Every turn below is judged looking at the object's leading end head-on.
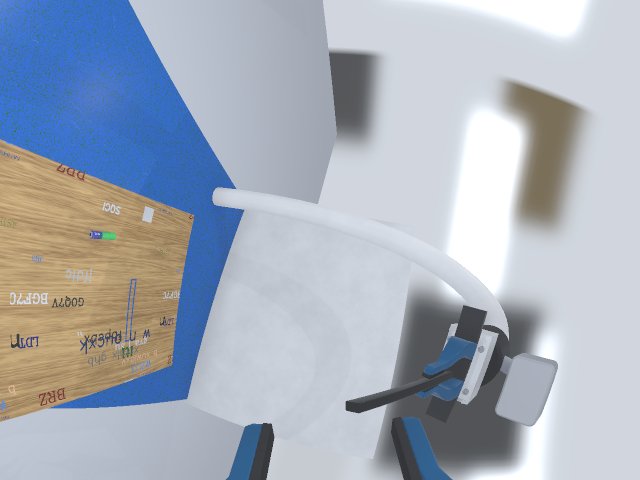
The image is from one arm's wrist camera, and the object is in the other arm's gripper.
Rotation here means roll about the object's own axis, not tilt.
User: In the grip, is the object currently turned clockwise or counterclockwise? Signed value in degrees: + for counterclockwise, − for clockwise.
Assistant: 22.7
